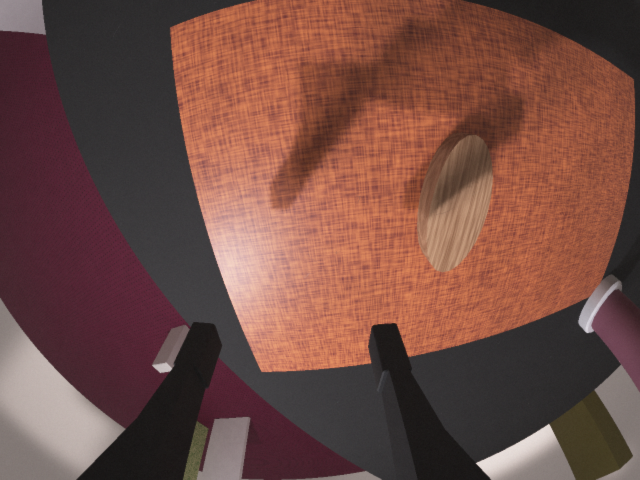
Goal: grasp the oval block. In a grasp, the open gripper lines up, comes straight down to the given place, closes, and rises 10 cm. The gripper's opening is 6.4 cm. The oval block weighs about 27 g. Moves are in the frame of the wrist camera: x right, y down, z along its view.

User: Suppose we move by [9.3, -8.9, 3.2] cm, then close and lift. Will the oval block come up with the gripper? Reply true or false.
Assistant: true
